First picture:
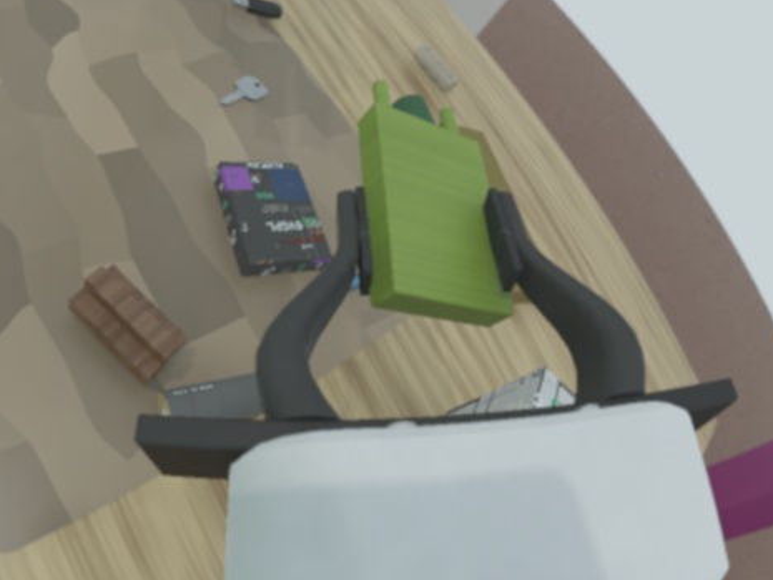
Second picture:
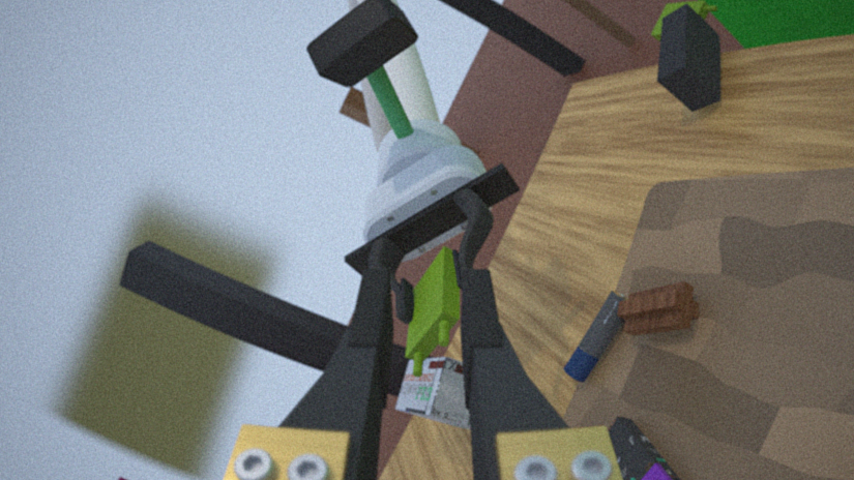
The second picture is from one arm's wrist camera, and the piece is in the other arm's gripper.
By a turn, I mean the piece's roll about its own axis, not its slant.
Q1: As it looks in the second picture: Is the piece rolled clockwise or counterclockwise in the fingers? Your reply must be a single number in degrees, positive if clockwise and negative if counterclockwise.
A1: -25.9

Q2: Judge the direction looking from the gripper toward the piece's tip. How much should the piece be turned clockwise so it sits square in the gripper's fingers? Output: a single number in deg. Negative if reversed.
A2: -25.9

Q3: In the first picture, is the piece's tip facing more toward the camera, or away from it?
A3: Away

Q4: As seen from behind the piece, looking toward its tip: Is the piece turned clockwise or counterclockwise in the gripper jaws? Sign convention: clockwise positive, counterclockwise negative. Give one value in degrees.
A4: 25.9

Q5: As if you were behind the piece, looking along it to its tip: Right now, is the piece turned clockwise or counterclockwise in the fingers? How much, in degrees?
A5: Clockwise, 25.9°
